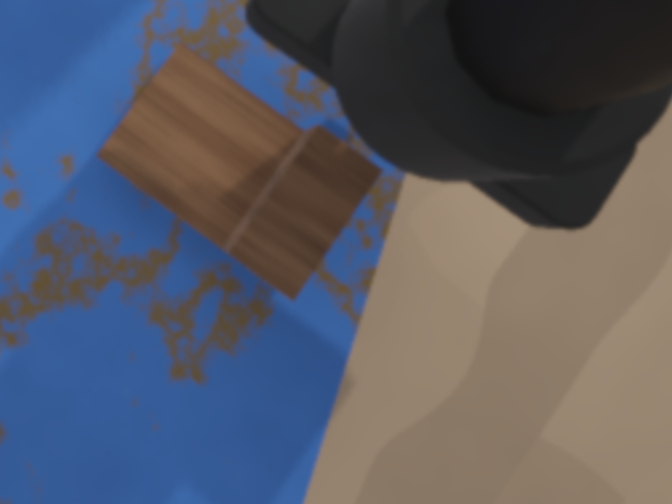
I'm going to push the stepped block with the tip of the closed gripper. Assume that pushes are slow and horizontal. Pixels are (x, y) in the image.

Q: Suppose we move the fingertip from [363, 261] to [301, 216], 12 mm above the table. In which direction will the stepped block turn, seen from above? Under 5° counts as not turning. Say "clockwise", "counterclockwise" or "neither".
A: neither
